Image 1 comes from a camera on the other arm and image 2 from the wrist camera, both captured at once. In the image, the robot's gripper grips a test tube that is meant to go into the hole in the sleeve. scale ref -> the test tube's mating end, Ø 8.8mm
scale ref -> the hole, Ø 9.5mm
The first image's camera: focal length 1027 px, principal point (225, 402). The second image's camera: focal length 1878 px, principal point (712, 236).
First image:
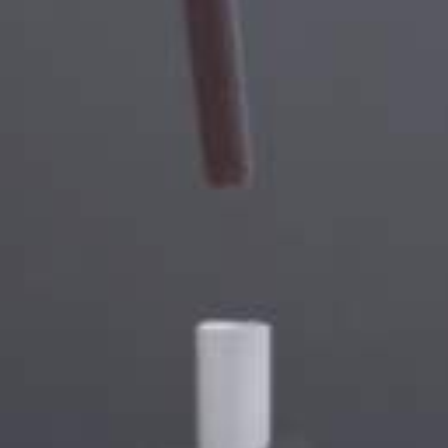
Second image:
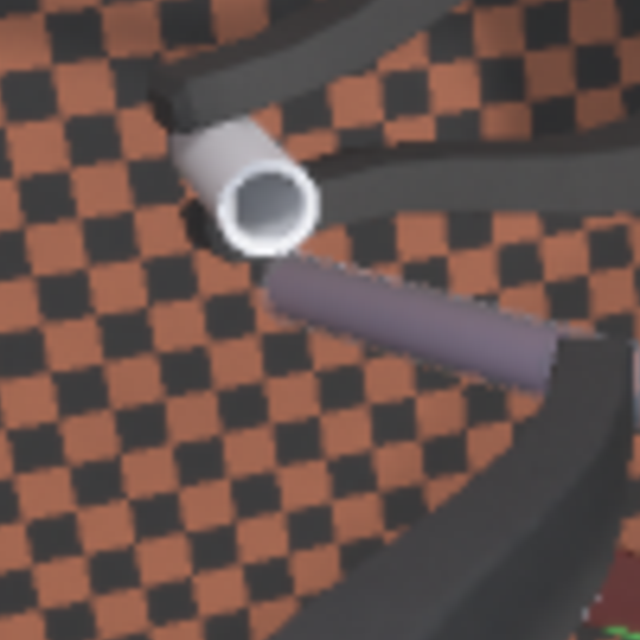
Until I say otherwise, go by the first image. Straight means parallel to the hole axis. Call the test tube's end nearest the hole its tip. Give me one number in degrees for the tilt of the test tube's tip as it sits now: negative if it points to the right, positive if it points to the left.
-6°
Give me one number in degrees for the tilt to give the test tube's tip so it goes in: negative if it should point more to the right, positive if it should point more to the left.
+6°
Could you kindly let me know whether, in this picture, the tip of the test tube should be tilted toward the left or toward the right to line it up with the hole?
The tip should be tilted toward the left.
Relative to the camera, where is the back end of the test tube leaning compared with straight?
Toward the camera
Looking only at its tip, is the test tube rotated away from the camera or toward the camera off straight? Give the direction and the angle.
Away from the camera, 31°
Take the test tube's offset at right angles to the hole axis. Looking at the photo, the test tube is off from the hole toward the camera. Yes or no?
No
